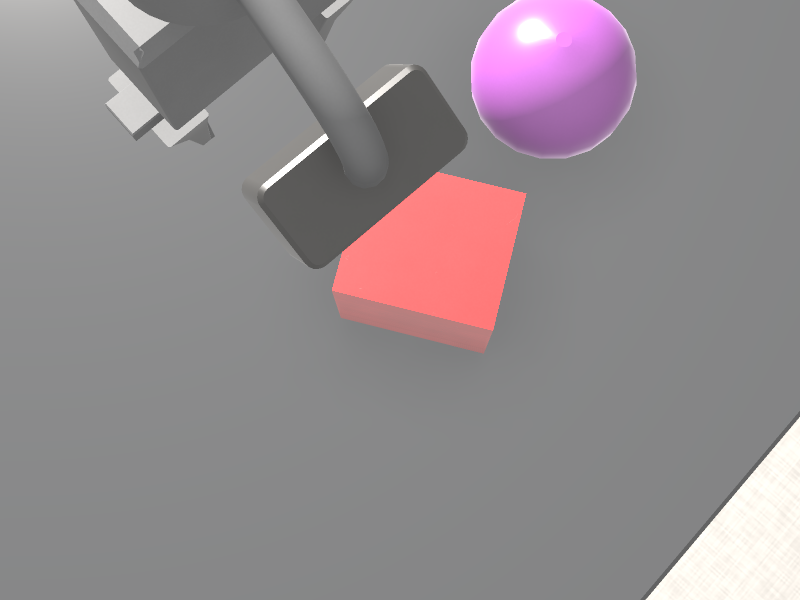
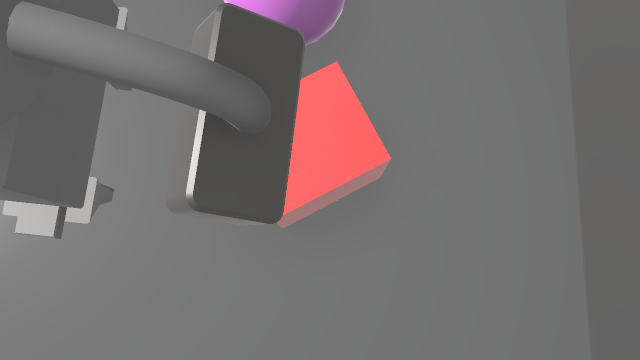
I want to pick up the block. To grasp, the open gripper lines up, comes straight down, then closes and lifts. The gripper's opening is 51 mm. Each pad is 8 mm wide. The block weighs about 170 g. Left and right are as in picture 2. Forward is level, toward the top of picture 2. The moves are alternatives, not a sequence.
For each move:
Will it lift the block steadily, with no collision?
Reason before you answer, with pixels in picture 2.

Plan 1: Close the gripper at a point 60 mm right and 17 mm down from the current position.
Open fingertips: [233, 193] and [245, 100]
Their height above the table: 24 mm
Way in: clear.
The fingers overlap it by 30 mm from their tips.
They meet a corner or a slope.
That's too steep for friction to hold.
Answer: No

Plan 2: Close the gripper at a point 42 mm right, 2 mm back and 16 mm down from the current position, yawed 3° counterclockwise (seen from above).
Open fingertips: [201, 195] and [209, 102]
Their height above the table: 25 mm
Way in: clear.
Between the pads: nothing. They close 10 mm to the side of it.
Answer: No
